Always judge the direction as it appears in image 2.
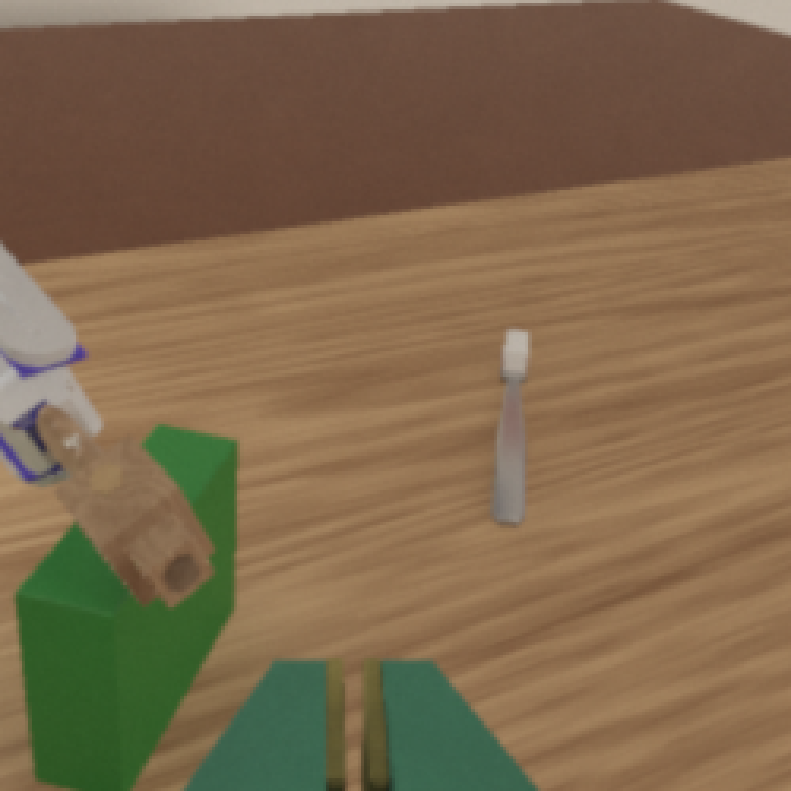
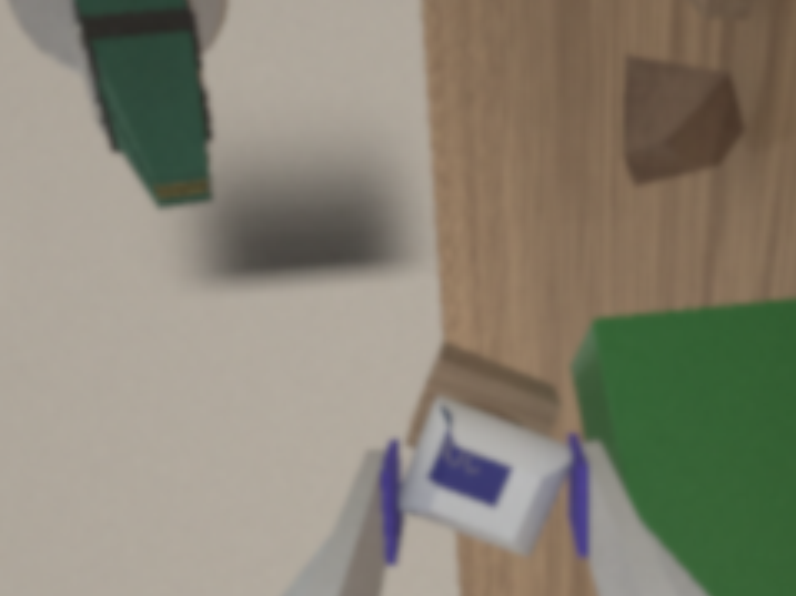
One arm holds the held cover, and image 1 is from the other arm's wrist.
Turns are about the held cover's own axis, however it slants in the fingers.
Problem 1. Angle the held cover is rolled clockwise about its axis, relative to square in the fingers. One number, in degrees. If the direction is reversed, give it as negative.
24
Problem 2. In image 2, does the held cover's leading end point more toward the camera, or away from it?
Away
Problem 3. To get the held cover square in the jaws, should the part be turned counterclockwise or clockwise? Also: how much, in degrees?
Counterclockwise, 24°
